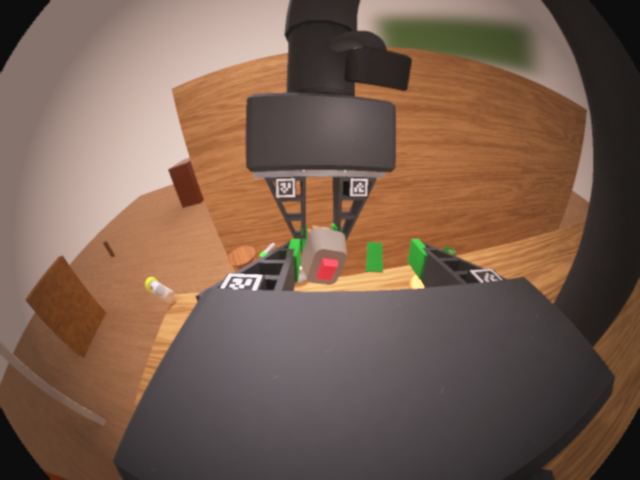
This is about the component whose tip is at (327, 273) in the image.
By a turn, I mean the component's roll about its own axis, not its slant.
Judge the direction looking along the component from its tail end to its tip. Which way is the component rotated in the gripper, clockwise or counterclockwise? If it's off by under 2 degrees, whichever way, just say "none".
Counterclockwise
